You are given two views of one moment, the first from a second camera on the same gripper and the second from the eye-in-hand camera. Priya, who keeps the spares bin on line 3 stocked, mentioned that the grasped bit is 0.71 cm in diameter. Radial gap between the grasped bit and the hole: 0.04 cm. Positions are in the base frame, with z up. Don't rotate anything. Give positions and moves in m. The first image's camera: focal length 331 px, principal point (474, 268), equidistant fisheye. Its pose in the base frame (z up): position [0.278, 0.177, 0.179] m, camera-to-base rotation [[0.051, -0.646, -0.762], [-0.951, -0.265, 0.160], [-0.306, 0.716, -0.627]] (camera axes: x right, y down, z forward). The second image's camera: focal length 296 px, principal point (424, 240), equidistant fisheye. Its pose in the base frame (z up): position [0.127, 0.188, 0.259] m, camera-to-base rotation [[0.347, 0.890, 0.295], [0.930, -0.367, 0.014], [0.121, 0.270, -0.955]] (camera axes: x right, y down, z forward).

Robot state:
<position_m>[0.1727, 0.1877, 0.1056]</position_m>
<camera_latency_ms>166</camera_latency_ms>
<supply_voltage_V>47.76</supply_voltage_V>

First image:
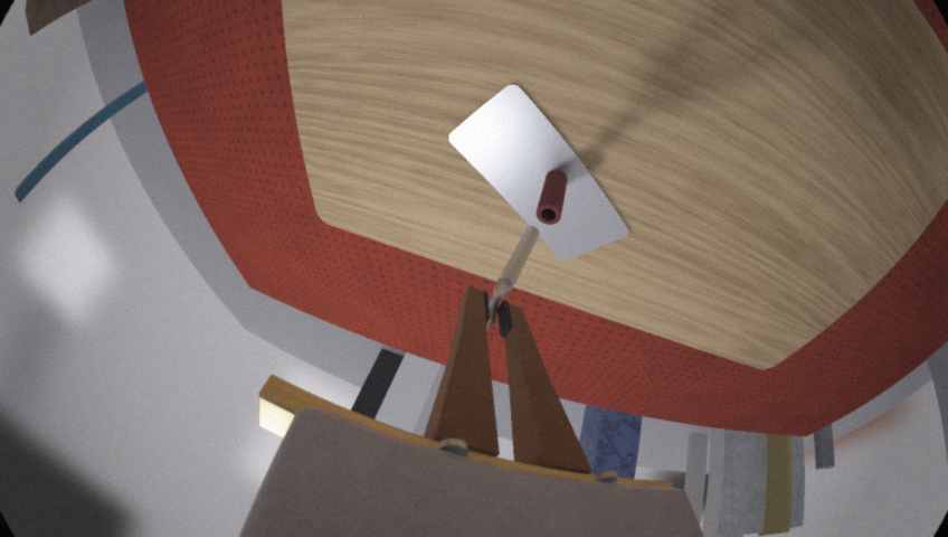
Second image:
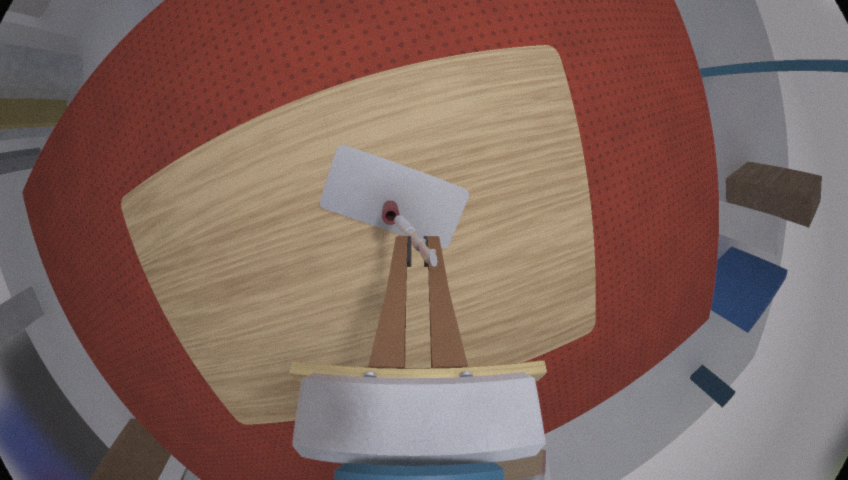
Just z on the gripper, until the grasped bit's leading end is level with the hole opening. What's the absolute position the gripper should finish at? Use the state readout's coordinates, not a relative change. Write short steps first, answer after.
Now at [0.1727, 0.1877, 0.1056]
Move by [0.0000, 0.0000, -0.0174]
x: 0.1727 + 0.0000 = 0.1727
y: 0.1877 + 0.0000 = 0.1877
z: 0.1056 - 0.0174 = 0.0882
Answer: [0.1727, 0.1877, 0.0882]
